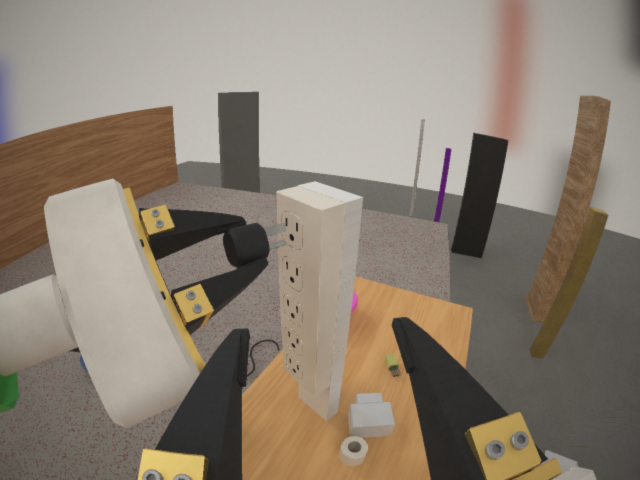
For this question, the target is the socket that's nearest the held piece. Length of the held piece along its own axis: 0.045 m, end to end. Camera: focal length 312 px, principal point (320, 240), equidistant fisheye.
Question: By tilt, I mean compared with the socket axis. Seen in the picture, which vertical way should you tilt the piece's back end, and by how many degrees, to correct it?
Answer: Down, 4°
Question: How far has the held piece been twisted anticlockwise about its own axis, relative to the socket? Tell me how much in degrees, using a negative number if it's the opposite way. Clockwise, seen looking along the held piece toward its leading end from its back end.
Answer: +29
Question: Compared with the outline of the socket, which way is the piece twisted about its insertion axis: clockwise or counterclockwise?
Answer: It's twisted counterclockwise.
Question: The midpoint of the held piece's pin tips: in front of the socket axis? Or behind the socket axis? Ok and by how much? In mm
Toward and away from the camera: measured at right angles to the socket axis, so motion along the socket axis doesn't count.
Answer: 1.6 mm in front
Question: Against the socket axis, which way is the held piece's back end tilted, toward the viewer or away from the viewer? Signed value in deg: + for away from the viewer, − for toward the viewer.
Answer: -2
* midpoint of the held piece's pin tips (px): (282, 235)
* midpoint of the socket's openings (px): (291, 230)
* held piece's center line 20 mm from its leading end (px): (260, 241)
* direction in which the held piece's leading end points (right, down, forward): [0.72, -0.22, 0.66]
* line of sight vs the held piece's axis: 55 degrees
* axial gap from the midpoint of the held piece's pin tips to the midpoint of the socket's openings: 10.3 mm
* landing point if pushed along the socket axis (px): (293, 231)
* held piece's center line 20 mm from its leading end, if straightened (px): (260, 242)
